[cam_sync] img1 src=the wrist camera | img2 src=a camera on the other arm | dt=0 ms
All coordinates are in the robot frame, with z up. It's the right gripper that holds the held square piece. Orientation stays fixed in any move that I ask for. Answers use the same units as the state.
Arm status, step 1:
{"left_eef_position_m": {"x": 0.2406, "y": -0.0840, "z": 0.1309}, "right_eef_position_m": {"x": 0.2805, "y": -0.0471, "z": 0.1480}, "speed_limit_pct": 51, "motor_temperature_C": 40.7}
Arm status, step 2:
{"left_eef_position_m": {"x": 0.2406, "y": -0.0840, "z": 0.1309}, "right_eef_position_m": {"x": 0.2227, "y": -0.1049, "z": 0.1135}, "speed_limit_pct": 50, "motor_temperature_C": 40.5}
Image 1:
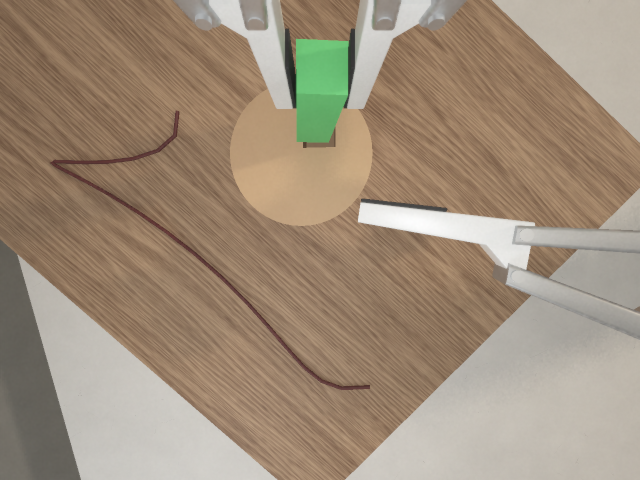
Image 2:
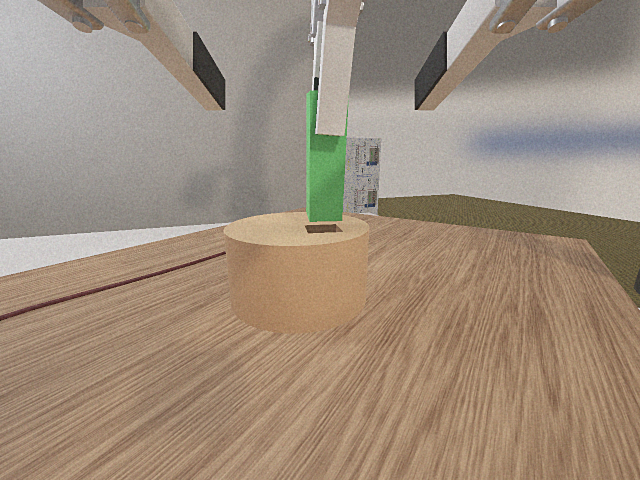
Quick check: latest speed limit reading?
50%
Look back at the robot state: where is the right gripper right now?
{"x": 0.2227, "y": -0.1049, "z": 0.1135}
